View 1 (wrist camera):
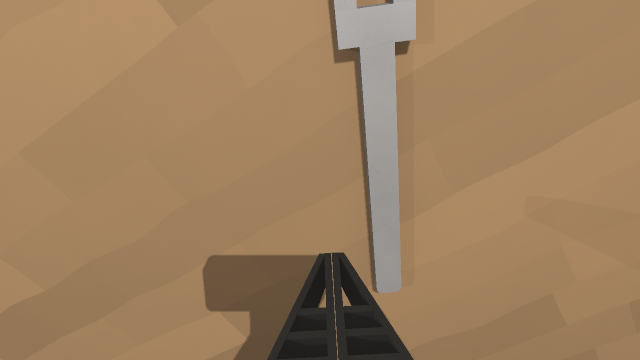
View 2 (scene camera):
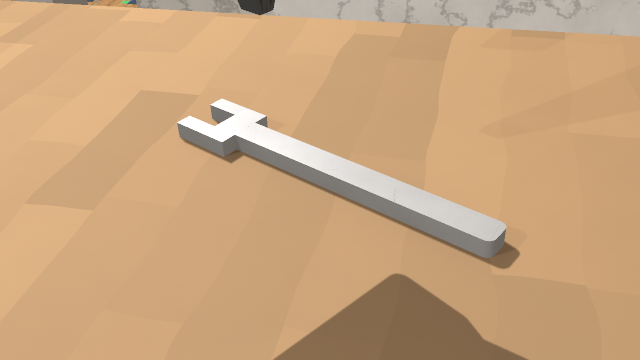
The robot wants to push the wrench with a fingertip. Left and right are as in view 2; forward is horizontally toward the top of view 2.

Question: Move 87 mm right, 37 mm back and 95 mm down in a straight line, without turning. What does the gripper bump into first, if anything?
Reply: The wrench
